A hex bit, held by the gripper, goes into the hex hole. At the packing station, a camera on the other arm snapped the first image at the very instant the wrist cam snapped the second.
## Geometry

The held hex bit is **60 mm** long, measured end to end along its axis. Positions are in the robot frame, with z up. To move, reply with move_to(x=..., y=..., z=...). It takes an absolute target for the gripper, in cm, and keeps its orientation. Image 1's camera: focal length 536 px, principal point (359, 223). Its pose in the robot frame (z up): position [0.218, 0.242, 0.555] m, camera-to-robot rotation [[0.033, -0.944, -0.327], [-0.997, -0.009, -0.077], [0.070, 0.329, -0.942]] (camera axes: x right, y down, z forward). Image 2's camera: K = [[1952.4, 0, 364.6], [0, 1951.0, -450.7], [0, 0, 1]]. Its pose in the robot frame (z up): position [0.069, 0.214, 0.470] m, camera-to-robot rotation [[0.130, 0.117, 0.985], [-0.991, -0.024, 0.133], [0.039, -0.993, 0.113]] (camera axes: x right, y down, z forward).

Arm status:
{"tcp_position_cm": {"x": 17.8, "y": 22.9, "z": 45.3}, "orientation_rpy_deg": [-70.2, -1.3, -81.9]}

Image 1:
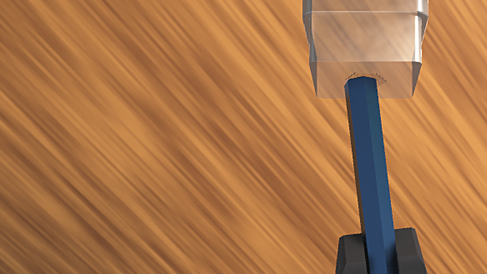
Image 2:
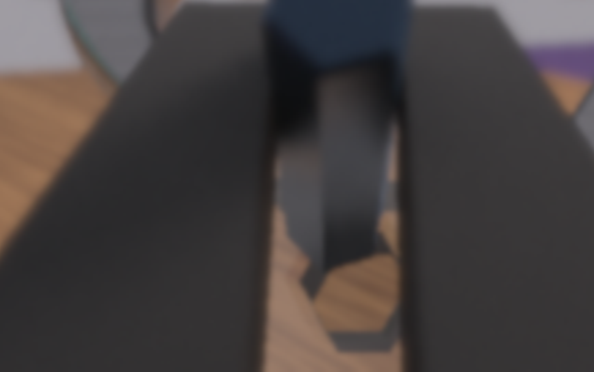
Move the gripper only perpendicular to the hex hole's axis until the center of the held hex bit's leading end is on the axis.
move_to(x=17.7, y=22.8, z=45.0)
